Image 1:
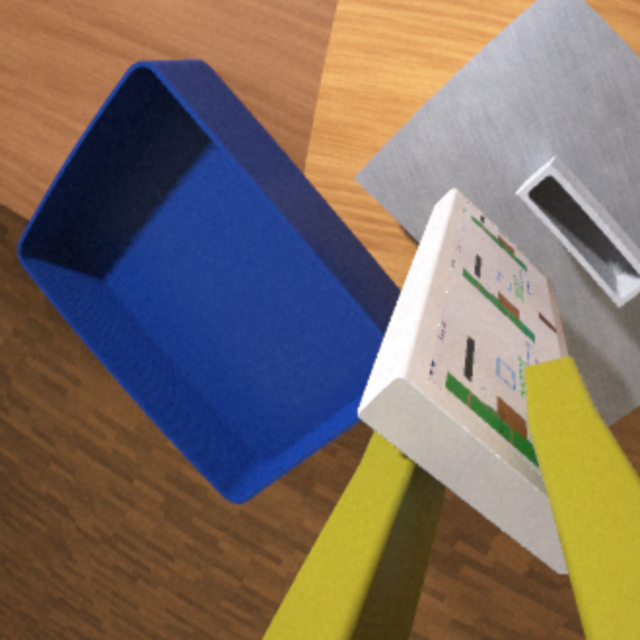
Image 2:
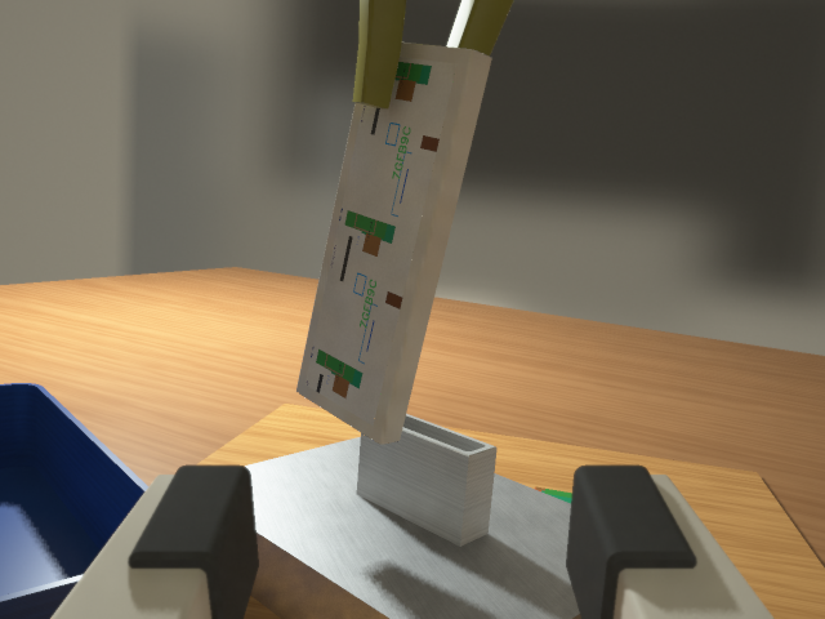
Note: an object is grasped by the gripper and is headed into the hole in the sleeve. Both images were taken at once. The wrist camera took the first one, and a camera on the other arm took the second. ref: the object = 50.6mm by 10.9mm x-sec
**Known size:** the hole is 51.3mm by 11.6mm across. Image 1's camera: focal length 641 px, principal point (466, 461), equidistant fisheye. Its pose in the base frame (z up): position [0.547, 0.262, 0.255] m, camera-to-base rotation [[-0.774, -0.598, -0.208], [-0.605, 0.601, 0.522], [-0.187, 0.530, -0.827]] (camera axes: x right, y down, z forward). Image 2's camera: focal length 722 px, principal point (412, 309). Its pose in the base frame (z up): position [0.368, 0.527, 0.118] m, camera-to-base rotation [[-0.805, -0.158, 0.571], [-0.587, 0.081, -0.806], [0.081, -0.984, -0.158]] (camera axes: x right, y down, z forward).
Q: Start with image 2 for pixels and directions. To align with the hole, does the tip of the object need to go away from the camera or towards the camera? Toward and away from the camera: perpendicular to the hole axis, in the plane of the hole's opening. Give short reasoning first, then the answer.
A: Image 2: tip at (345, 415), hole at (426, 429)
Image 1: tip at (495, 245), hole at (586, 237)
Let g be the gap along the axis, d the offset away from image 2's camera, and s the offset to the right in image 2
s ≈ -31.6 mm
In image 2 it looks 2.6 mm out along the axis: 0.95 g + 0.31 d + 0.02 s = 2.6
In image 1 it looks 5.4 mm out along the axis: 0.21 g - 0.98 d + 0.02 s = 5.4
Solving: g = 5.1 mm, d = -5.1 mm
Answer: away
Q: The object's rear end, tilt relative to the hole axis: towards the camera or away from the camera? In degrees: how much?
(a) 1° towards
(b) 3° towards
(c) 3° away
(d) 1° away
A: b
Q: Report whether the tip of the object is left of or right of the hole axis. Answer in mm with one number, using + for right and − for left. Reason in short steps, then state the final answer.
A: Tip at (345, 415), hole at (426, 429)
Gap along the axis ≈ 5.0 mm
Pushed straight in, it lands at (344, 427)
Its miss has a component of 81.9 px left
Scale that way ≈ 2.59 px/mm
Offset = 81.9 / 2.59 = 31.6 mm
Answer: -31.6
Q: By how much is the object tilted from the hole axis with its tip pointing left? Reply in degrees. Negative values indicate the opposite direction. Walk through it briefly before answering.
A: Tip at (345, 415)
50 mm back along its center line: (373, 289)
If it were straight, that would be at (354, 285)
The difference has a component of 19.5 px right
At about 2.72 px/mm, that's 19.5 / 2.72 = 7.2 mm
Its rear end leans asin(7.2 / 50) = 8° that way, so its tip points left
Answer: 8
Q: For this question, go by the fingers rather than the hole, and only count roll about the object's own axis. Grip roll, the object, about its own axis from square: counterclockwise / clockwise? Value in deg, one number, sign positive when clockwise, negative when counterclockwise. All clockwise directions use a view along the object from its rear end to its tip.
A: -28
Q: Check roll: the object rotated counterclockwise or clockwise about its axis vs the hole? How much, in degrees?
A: counterclockwise, 1°
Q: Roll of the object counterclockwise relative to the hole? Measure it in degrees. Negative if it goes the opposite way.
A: 1
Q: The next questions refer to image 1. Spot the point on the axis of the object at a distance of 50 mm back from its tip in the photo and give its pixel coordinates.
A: (494, 296)
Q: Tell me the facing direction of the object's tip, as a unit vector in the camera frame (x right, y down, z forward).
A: [0.04, -0.59, 0.81]
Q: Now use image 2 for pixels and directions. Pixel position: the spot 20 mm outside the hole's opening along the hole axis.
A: (431, 379)
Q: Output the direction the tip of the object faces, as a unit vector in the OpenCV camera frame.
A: [-0.22, 0.95, 0.21]
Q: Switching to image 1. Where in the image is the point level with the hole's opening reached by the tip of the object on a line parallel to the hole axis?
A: (497, 242)
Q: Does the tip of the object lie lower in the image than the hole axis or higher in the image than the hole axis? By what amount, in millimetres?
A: lower, 4.3 mm
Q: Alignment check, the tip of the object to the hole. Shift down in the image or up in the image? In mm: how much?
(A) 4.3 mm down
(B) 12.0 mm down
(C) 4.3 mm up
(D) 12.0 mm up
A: C
